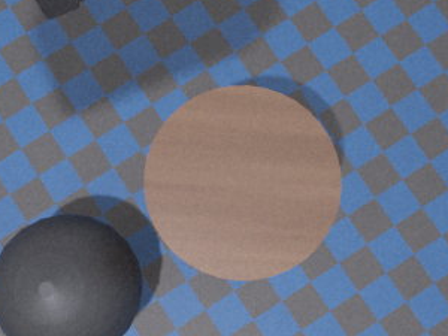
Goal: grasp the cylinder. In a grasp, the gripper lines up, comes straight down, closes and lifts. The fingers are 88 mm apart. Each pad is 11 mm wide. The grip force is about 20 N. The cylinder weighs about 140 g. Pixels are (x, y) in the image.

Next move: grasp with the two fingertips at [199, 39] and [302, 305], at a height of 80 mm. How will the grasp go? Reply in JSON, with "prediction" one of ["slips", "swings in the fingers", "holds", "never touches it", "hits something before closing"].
{"prediction": "never touches it"}
